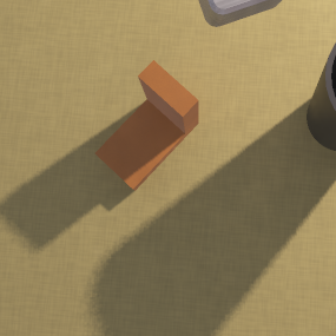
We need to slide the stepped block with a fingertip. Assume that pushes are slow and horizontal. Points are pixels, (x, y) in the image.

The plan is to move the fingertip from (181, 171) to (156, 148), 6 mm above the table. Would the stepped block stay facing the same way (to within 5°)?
No.
